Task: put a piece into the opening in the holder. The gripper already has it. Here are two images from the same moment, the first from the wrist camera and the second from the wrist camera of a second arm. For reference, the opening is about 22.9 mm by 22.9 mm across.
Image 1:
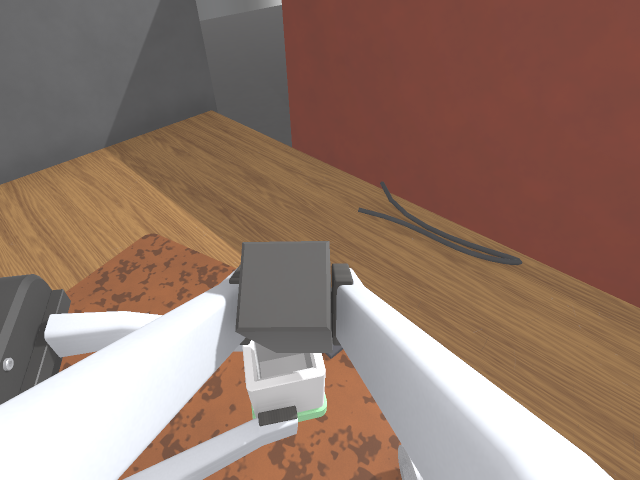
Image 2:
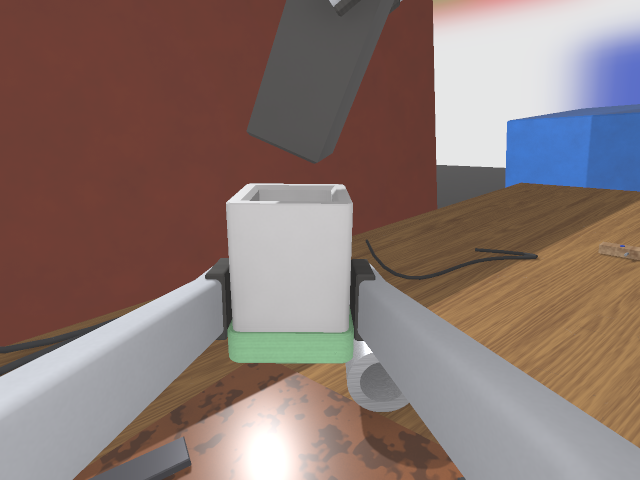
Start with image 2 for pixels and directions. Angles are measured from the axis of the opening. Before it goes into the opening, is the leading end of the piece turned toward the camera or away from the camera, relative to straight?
away
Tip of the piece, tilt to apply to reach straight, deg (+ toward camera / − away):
9°
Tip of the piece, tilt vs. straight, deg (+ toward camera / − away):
-9°
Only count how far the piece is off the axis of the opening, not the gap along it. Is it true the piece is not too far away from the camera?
No
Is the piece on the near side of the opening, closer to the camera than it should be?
No
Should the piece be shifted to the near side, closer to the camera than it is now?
Yes
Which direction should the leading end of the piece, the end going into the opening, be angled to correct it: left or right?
right
